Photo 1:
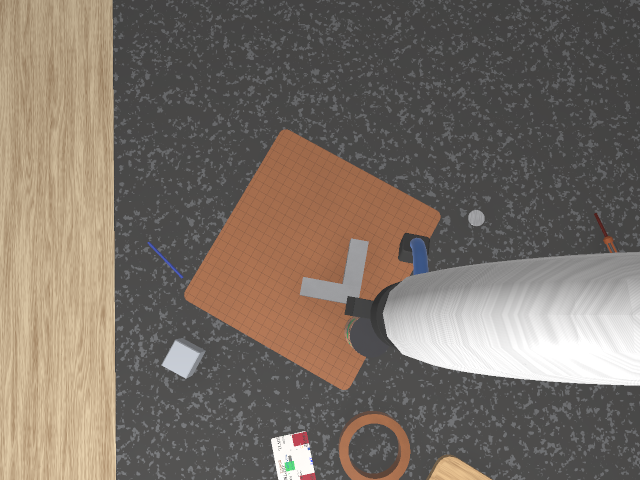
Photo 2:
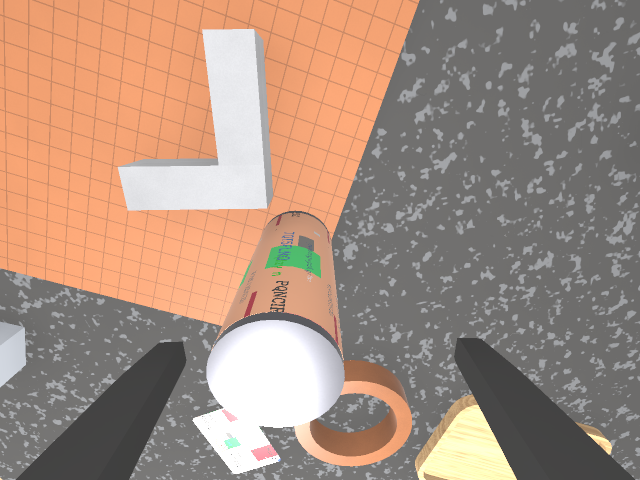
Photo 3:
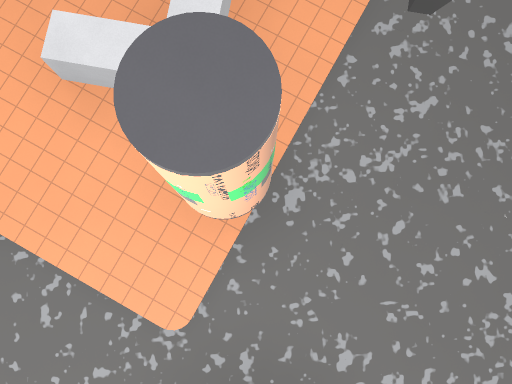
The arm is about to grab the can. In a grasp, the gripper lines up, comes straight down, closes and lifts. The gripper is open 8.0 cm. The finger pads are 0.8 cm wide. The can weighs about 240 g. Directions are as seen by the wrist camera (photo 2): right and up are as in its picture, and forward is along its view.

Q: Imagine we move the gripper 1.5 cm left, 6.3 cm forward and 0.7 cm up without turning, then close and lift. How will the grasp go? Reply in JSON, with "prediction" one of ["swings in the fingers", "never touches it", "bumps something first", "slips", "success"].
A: {"prediction": "success"}
